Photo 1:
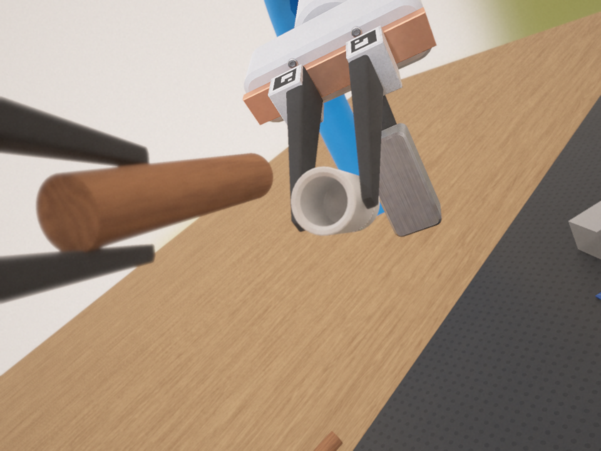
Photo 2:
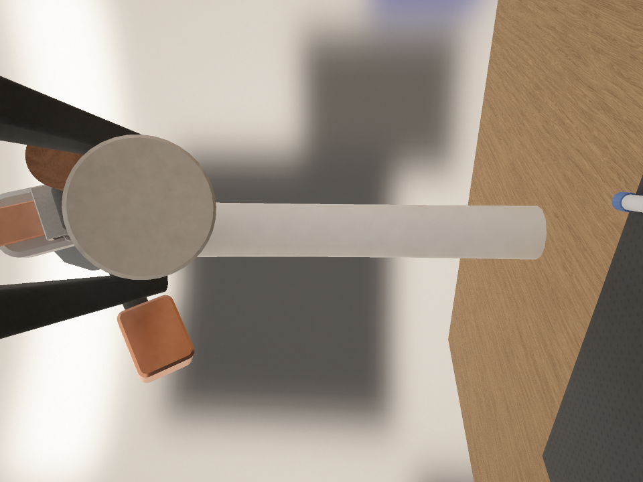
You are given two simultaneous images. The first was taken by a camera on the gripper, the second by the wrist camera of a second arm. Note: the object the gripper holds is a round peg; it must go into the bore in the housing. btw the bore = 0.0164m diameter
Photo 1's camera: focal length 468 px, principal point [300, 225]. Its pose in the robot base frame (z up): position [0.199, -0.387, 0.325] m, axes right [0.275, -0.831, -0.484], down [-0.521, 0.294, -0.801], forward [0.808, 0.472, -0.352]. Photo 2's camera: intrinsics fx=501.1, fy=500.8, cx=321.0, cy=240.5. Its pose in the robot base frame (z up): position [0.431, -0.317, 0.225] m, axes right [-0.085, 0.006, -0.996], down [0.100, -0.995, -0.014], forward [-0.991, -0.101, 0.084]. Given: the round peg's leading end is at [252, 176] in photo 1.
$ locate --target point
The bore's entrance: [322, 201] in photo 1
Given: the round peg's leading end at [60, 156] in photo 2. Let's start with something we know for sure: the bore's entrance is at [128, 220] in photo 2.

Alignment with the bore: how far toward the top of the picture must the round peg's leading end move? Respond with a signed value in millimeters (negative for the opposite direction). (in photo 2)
-15

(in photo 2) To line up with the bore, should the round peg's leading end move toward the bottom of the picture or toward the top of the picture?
Down
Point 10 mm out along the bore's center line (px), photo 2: [125, 222]
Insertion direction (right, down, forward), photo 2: [0.42, -0.02, -0.91]

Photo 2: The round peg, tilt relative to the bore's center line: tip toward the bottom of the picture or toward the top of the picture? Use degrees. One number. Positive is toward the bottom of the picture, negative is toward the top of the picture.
2

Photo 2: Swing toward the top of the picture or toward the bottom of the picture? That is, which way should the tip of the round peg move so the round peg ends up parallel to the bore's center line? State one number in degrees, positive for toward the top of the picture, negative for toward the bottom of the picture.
2

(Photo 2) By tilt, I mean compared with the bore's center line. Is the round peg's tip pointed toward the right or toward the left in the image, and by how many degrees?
Toward the left, 9°

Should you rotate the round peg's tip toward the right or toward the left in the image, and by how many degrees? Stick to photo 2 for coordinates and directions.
Toward the right, 9°
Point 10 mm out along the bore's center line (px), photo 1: [311, 200]
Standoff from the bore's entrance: 13 mm

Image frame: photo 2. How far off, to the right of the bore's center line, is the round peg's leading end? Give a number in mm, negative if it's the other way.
-14
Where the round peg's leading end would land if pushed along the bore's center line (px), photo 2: [57, 145]
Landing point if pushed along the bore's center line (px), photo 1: [270, 179]
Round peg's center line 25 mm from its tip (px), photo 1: [209, 185]

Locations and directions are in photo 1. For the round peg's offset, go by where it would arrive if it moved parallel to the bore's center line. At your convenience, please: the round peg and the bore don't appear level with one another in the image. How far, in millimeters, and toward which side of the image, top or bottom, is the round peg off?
Toward the top, 5 mm
